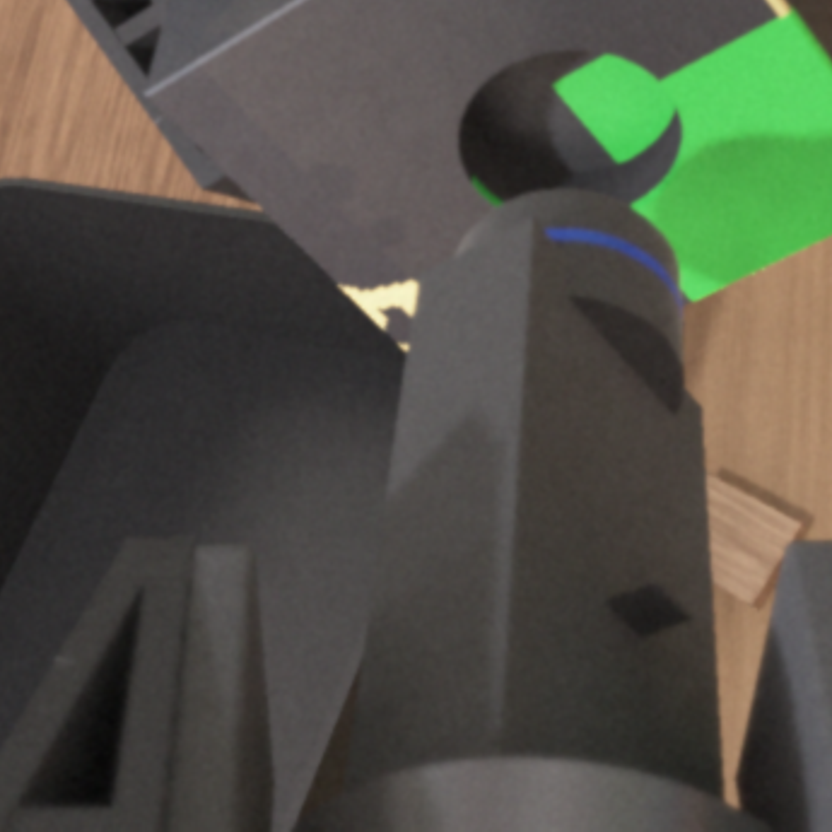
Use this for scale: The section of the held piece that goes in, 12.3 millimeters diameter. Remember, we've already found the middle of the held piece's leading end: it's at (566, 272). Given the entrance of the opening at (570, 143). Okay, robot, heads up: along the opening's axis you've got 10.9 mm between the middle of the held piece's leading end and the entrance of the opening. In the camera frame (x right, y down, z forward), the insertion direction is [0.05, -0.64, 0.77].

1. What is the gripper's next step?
It's lined up and straight, so slide it straight in.
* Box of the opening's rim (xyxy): [457, 50, 683, 228]
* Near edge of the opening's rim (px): (569, 50)
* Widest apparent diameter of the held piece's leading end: 216 px
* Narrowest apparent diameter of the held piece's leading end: 158 px
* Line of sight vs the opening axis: 38 degrees
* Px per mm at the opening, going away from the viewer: 13.3
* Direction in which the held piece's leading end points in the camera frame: [0.08, -0.64, 0.77]
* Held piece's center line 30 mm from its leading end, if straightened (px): (573, 760)
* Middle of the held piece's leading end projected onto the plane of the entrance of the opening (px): (564, 146)
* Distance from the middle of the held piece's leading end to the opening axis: 0.5 mm
